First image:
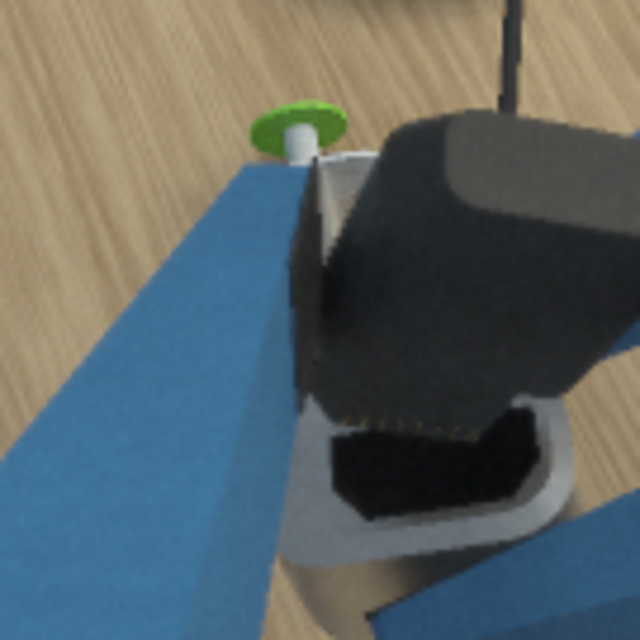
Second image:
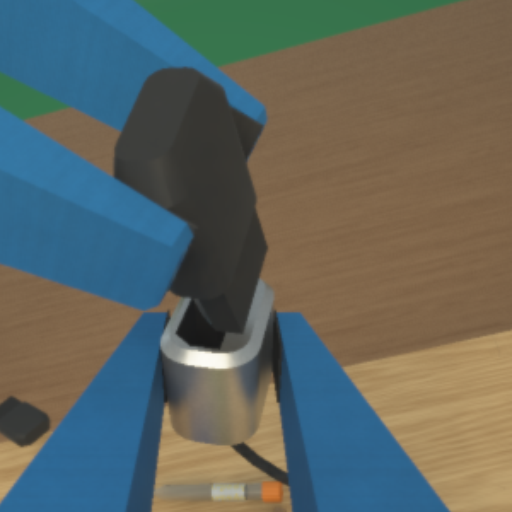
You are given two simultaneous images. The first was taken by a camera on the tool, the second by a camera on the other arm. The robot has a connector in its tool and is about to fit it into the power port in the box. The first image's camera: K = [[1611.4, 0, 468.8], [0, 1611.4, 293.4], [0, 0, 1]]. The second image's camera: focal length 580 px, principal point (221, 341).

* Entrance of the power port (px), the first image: (435, 464)
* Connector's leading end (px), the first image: (405, 389)
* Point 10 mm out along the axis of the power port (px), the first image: (421, 423)
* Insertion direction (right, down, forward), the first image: [0.13, 0.52, 0.84]
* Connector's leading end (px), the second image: (234, 287)
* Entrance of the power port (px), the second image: (207, 315)
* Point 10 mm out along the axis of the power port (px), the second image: (205, 278)
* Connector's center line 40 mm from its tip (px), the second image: (176, 156)
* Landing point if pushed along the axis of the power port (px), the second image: (234, 313)
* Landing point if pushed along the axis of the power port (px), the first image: (415, 419)
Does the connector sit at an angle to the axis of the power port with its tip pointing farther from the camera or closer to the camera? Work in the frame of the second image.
Farther
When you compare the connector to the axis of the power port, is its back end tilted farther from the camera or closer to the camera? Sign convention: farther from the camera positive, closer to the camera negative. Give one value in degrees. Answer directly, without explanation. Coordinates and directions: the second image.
-22
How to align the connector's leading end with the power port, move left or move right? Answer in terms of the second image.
Left
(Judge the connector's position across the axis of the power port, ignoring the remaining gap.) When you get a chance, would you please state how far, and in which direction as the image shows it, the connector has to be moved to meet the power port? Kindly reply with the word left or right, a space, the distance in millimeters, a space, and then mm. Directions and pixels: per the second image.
left 6.2 mm
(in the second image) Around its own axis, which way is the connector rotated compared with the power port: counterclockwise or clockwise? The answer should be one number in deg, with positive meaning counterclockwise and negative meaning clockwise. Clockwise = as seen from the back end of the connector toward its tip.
-6
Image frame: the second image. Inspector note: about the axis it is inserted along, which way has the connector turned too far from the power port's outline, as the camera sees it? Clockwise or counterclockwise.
clockwise
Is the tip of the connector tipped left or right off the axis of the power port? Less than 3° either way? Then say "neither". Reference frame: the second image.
Right
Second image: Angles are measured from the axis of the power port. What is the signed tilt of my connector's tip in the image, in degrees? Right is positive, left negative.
14°
